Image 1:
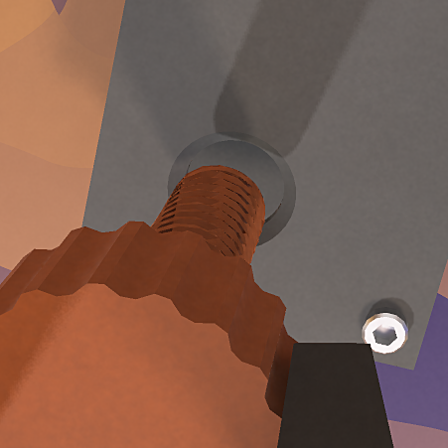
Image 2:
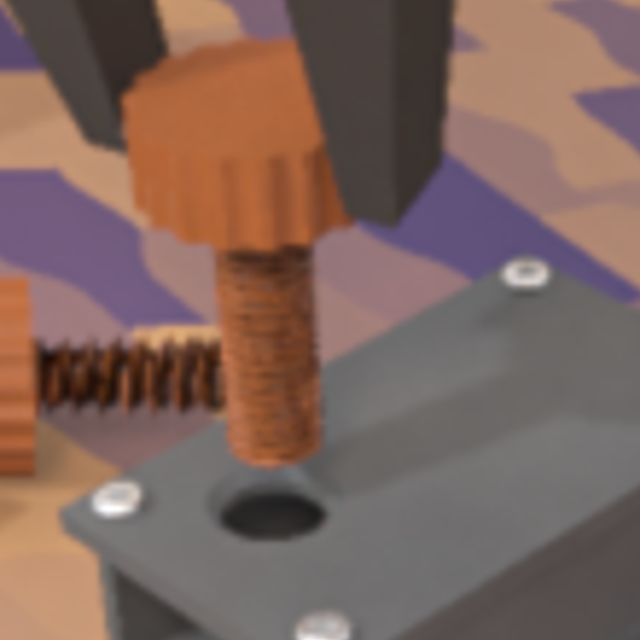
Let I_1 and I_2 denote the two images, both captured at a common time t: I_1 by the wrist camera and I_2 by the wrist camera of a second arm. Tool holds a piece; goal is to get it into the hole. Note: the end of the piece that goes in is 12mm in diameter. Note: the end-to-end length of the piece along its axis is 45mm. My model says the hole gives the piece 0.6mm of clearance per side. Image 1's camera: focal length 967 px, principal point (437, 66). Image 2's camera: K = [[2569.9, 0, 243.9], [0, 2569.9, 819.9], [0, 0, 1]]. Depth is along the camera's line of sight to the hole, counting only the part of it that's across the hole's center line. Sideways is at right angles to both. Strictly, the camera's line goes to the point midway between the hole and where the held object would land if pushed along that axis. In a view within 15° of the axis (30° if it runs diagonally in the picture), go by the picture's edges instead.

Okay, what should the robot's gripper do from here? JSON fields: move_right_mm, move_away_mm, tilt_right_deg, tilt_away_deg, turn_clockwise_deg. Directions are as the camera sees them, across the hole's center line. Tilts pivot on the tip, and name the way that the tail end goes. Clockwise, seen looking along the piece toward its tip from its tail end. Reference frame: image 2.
{"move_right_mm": -0.7, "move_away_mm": -1.1, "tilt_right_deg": 0, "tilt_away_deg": 0, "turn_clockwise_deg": 0}

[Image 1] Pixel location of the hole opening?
(232, 191)

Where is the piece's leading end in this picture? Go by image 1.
(219, 207)

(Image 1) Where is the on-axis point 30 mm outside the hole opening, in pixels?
(177, 309)

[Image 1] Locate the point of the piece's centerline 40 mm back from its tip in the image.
(123, 407)

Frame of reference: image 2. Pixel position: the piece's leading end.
(276, 441)

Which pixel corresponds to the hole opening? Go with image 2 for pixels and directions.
(274, 500)

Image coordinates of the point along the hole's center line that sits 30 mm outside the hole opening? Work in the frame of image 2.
(260, 287)

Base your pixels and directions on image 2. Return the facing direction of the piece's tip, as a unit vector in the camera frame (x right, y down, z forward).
[0.06, 0.73, 0.68]

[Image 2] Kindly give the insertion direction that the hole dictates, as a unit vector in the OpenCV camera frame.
[0.06, 0.73, 0.68]

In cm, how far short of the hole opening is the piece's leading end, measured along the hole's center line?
0.8 cm

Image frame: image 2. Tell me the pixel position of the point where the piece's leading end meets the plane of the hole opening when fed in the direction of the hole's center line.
(279, 495)

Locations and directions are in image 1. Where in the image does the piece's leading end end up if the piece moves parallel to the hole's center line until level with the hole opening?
(231, 182)
